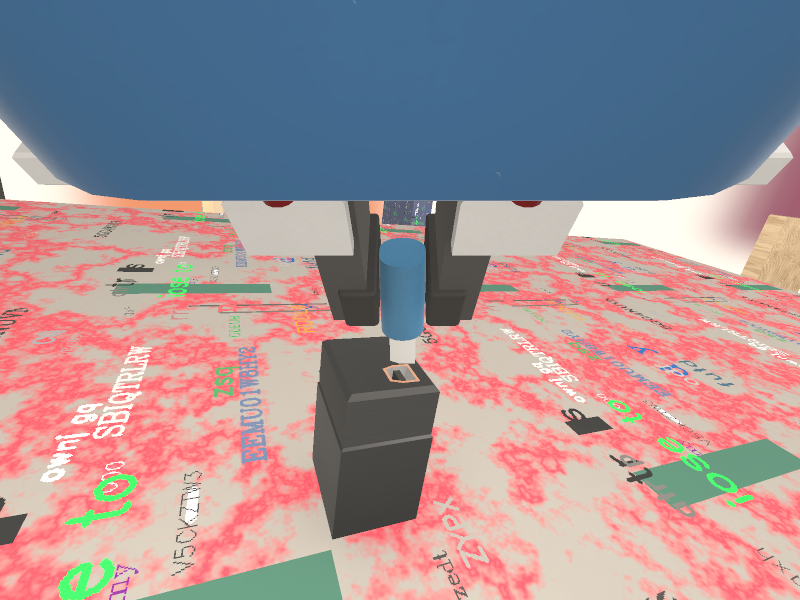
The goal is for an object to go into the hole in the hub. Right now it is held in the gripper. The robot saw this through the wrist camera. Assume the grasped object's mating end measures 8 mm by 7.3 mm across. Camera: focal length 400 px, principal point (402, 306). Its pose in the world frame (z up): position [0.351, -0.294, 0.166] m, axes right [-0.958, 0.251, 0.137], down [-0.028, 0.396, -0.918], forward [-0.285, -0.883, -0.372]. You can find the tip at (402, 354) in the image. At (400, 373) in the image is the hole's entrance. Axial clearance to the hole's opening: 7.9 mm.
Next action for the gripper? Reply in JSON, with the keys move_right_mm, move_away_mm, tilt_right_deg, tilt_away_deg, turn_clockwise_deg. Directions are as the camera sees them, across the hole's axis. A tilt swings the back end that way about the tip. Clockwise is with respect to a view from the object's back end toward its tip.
{"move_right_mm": 0.2, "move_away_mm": 1.9, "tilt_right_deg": 6, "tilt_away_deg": 18, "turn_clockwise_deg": -20}
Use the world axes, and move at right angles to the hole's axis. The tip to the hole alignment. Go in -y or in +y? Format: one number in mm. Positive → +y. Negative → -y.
-1.7
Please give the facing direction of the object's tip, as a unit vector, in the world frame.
[-0.20, -0.26, -0.94]
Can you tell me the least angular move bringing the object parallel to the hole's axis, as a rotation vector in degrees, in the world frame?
[15, -12, 0]
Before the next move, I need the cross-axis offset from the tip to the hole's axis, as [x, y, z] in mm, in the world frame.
[-0.8, -1.7, 0.0]
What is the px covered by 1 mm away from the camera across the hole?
1.7
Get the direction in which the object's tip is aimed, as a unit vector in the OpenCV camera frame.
[0.00, 0.77, 0.64]
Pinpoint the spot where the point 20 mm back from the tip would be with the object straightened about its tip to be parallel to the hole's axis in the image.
(412, 292)
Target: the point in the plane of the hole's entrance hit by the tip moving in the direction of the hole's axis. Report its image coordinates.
(399, 376)
